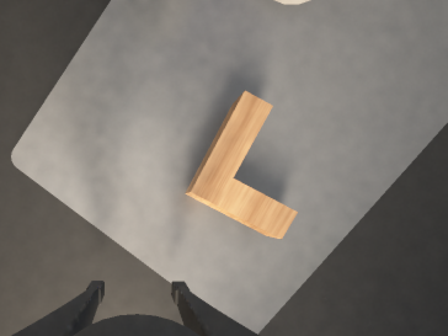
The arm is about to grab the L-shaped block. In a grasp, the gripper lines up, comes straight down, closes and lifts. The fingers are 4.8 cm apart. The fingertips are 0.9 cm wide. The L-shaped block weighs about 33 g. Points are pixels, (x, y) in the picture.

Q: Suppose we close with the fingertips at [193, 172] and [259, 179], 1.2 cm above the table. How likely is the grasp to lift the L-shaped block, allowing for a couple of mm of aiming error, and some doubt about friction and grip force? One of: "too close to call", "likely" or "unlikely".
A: too close to call
